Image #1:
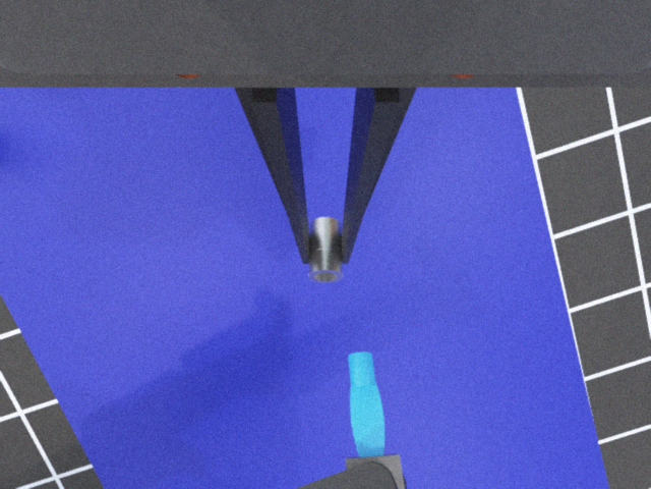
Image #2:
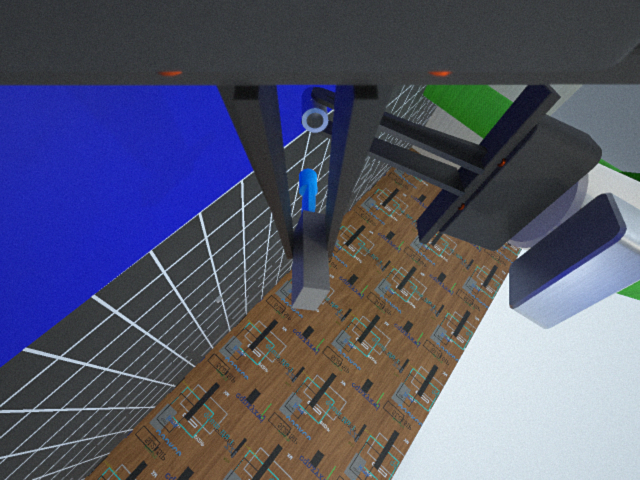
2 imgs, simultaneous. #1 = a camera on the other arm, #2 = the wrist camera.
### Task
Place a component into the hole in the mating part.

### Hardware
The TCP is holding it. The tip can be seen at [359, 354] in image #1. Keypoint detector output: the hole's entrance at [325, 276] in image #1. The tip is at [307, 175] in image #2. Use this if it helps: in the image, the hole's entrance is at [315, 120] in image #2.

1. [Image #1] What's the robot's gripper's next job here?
Tilt the component's rear end 4 deg to the left, pivoting on its tip. Move the component 12.2 mm to the left and 1.0 mm toward the viewer. Then push it straight in.
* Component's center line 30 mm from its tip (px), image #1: [370, 452]
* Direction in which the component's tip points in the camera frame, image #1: [-0.07, -0.87, 0.49]
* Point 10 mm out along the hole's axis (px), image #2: [315, 131]
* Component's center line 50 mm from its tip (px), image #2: [309, 261]
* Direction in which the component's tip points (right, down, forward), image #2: [-0.03, -0.80, 0.60]
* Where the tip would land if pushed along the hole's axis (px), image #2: [306, 140]
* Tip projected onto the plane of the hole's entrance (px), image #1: [356, 277]
